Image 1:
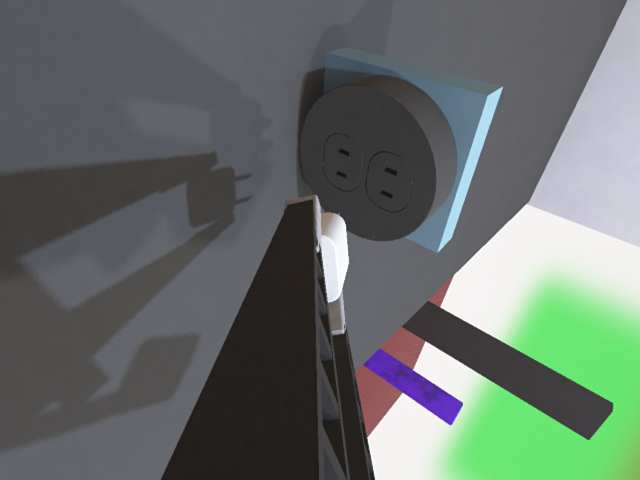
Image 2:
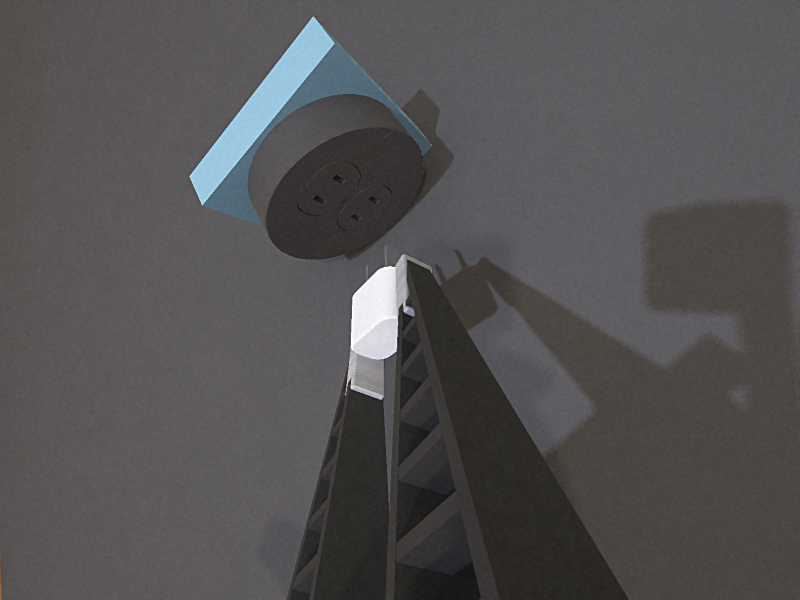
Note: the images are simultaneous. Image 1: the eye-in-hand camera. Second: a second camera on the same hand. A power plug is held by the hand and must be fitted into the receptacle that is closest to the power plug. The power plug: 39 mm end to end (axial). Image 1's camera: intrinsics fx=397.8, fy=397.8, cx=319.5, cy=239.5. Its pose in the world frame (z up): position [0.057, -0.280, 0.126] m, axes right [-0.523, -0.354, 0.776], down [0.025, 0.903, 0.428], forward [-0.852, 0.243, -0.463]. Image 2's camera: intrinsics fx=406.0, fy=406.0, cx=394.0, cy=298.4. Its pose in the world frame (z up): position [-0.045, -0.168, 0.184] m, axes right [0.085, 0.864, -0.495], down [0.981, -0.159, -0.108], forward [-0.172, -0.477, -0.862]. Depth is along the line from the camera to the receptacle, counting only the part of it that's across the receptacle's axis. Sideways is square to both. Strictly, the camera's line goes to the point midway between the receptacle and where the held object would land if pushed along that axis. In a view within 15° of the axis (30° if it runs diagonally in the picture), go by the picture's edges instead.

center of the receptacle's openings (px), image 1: (388, 182)
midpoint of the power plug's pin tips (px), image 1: (333, 227)
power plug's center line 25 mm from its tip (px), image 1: (322, 253)
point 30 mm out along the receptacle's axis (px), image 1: (352, 207)
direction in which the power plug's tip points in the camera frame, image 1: [0.19, -0.40, 0.90]
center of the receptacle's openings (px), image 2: (329, 190)
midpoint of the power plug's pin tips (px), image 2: (382, 258)
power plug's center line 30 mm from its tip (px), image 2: (384, 319)
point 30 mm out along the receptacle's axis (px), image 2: (360, 240)
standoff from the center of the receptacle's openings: 42.9 mm
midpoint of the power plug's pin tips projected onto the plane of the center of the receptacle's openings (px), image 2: (335, 183)
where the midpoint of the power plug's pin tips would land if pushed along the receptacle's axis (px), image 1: (386, 189)
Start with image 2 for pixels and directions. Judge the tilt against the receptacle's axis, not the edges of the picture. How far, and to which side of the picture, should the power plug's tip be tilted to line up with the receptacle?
22° to the left
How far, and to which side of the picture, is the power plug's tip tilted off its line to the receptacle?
22° to the right
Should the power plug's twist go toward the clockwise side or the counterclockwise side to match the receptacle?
clockwise
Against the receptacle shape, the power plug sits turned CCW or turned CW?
CCW
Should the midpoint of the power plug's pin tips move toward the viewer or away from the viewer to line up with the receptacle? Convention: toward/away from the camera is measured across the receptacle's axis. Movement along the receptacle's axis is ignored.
away
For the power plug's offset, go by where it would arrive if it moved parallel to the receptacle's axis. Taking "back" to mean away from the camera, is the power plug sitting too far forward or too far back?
too far forward
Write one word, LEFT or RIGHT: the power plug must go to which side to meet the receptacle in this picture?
LEFT
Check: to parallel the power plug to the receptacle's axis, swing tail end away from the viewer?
yes
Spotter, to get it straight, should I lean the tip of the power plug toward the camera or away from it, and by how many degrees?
Toward the camera, 21°
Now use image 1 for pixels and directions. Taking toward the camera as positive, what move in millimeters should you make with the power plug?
3.1 mm
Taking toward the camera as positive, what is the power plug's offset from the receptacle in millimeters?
-3.1 mm
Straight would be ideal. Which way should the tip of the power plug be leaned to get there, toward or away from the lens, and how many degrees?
Toward the lens, 28°
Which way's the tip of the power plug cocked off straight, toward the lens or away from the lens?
Away
